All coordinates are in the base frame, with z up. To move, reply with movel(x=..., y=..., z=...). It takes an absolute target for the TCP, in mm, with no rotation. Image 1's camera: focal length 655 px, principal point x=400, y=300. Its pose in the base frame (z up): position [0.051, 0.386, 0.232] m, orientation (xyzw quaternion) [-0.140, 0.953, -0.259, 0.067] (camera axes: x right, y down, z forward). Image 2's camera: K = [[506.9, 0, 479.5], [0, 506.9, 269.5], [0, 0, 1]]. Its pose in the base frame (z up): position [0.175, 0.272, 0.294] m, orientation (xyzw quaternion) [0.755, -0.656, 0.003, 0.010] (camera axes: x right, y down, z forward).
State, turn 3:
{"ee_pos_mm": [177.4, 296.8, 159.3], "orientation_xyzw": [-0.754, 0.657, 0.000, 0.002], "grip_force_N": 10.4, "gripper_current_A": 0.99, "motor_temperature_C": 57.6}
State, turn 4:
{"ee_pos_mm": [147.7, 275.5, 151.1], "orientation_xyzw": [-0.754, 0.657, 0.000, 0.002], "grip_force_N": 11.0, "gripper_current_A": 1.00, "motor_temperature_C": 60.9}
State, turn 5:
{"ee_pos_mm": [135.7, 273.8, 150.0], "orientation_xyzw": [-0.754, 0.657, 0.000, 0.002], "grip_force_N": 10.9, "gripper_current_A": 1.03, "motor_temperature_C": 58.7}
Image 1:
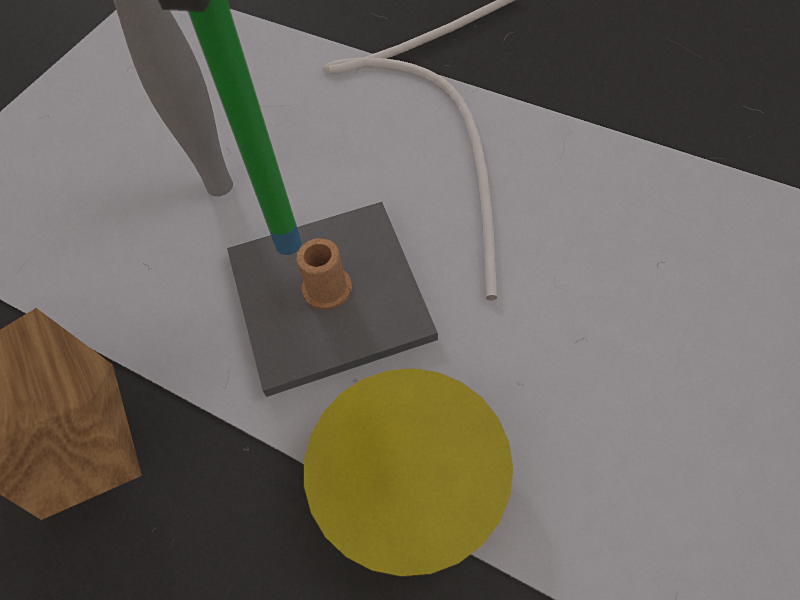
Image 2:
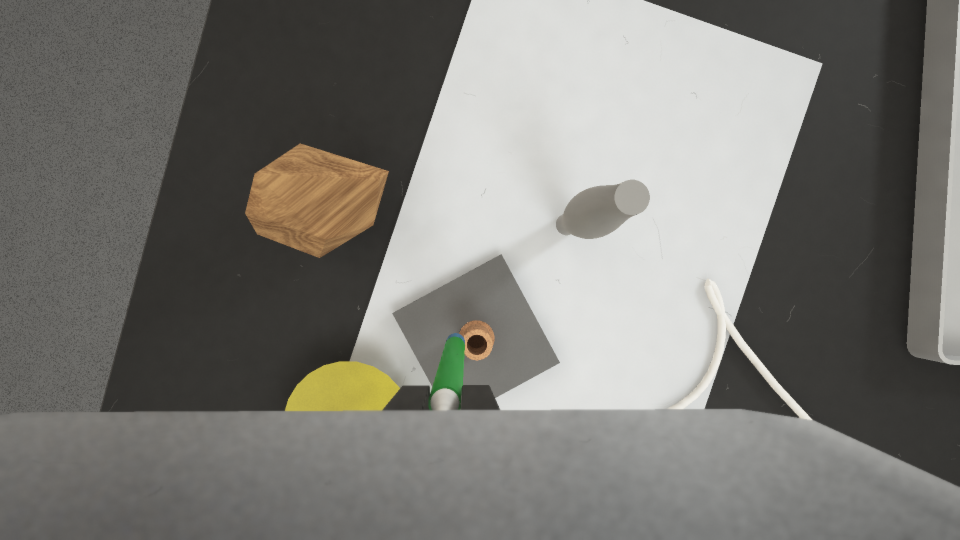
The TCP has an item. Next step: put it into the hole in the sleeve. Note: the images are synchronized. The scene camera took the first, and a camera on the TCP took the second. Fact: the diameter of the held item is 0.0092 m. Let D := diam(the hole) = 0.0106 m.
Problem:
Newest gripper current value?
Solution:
1.03 A

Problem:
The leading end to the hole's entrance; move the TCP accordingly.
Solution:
movel(x=132.8, y=262.8, z=130.2)

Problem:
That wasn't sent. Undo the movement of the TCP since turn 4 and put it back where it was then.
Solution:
movel(x=147.7, y=275.5, z=151.1)

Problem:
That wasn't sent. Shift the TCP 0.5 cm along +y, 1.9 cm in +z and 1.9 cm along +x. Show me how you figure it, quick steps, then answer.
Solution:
Now at [135.7, 273.8, 150.0]
Move by [19.0, 5.0, 19.0]
x: 135.7 + 19.0 = 154.7
y: 273.8 + 5.0 = 278.8
z: 150.0 + 19.0 = 169.0
Final answer: movel(x=154.7, y=278.8, z=169.0)
